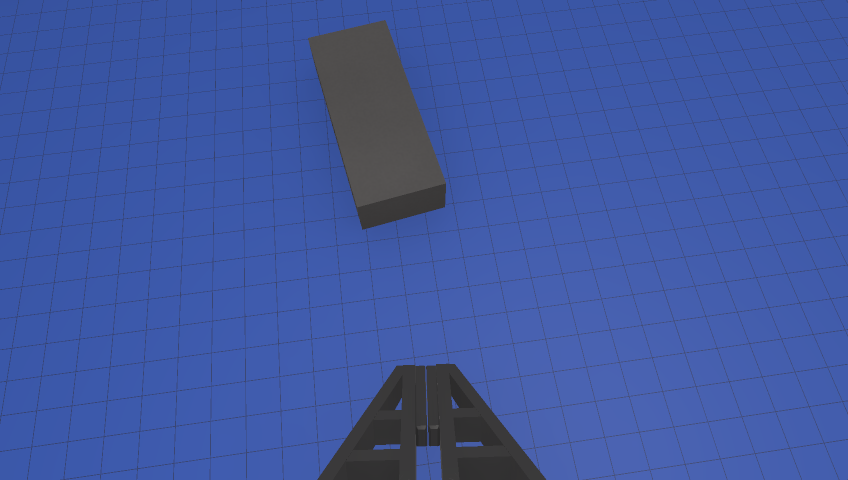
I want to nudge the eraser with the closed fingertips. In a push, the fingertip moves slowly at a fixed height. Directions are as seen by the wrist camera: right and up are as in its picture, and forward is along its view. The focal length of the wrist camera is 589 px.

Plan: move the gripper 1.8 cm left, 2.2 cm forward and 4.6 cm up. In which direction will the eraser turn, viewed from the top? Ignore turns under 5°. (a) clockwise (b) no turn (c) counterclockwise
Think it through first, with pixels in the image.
The push goes from (425, 373) to (356, 184).
In the image, it goes mostly up.
The center of mass is at (374, 120). Projected to the push's height, it's at (373, 116).
The push's line passes left of the center of mass.
Pushing up, left of the center of mass, turns it clockwise.
Answer: a
